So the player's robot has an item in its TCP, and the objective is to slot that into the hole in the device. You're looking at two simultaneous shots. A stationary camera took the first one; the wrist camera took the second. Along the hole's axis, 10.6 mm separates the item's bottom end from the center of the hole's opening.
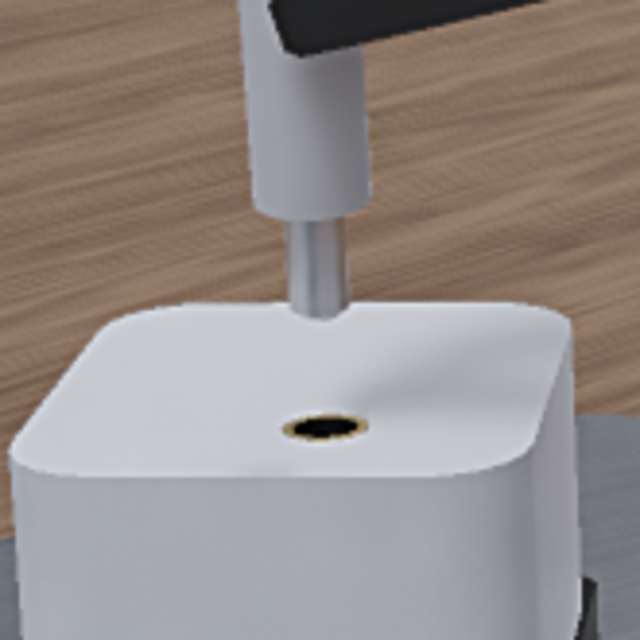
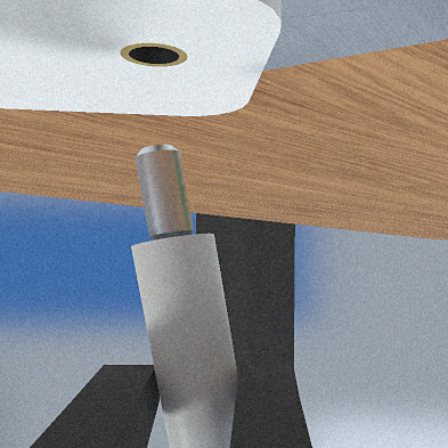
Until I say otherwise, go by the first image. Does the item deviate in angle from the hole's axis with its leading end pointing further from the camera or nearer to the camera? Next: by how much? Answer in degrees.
further, 9°
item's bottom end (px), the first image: (320, 312)
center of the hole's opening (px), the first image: (325, 427)
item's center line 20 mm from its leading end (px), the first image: (306, 101)
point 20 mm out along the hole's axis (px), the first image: (313, 208)
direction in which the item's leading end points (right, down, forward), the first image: [0.05, 0.94, 0.35]
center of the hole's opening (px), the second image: (154, 55)
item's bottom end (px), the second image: (156, 148)
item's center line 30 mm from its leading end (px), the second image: (199, 389)
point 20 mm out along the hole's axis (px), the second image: (158, 228)
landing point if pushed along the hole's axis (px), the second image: (153, 54)
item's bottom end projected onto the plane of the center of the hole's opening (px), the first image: (326, 427)
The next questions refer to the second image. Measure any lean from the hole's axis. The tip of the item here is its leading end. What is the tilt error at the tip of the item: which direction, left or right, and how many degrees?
Left, 9°
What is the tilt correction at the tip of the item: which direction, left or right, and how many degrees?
Right, 9°
